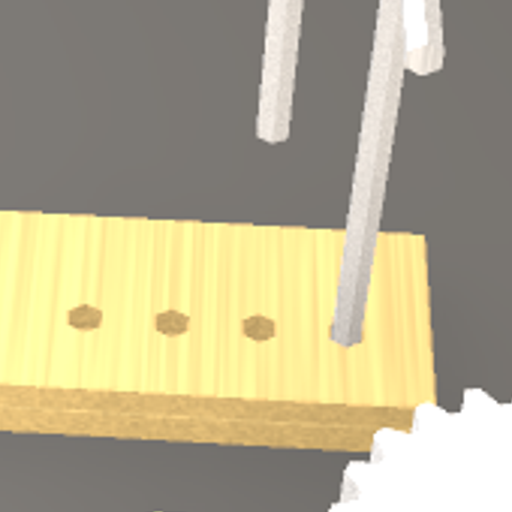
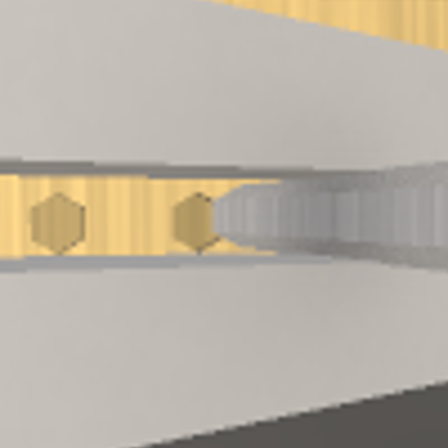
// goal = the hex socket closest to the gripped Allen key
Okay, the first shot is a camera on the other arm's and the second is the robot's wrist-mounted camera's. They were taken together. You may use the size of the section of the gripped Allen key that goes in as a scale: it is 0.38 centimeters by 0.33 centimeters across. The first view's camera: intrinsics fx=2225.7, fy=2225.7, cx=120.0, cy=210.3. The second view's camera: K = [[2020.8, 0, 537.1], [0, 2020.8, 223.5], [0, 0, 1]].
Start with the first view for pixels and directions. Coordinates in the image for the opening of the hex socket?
[259, 328]
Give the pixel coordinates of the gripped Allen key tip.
[272, 133]
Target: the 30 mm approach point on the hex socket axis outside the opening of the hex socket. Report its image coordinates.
[280, 142]
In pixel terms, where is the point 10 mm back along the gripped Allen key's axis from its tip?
[279, 63]
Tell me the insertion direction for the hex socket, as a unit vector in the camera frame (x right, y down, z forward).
[-0.03, 0.71, 0.70]
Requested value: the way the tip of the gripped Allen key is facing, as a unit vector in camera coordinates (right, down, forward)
[-0.03, 0.71, 0.70]
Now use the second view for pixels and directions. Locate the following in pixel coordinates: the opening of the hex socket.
[198, 222]
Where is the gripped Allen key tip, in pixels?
[240, 216]
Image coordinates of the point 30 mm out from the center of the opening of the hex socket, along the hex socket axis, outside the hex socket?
[253, 226]
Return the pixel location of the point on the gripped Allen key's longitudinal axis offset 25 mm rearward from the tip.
[306, 216]
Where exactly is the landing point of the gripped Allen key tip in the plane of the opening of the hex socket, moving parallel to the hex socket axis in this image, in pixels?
[186, 214]
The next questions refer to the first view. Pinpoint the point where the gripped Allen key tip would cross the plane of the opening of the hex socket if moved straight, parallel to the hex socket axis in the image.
[251, 323]
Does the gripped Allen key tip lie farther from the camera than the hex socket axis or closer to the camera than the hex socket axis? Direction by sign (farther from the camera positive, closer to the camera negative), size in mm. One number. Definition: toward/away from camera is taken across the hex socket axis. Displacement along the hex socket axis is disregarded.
1
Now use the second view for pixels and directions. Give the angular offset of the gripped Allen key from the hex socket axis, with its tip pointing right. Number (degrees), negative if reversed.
0
